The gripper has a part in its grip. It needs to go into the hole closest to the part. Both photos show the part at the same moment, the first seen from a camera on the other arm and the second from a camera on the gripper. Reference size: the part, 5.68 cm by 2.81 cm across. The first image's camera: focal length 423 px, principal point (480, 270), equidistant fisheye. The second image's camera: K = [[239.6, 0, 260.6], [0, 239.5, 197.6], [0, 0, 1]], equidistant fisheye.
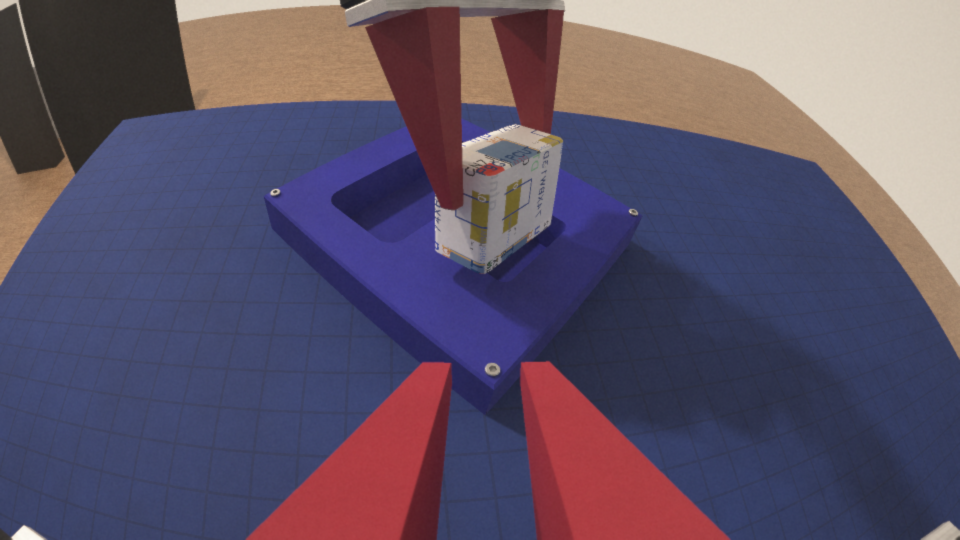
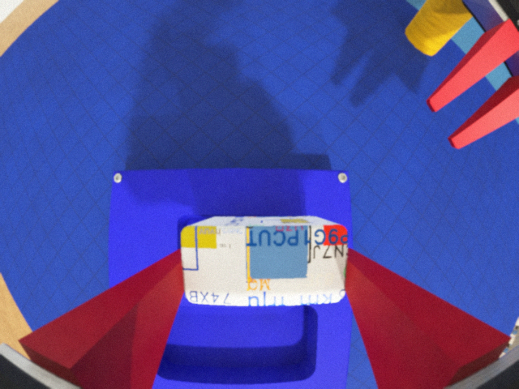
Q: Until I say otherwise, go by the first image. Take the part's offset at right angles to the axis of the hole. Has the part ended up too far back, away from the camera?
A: No
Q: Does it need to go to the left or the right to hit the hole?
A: right
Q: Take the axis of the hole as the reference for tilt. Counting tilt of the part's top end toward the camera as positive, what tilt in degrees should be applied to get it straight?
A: 9°
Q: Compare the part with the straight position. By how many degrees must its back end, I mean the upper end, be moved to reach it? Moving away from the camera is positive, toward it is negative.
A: -9°
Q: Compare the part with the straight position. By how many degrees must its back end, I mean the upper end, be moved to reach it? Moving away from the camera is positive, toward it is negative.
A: -9°
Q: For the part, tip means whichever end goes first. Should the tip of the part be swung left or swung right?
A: It should be swung left.
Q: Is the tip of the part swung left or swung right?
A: It's swung right.
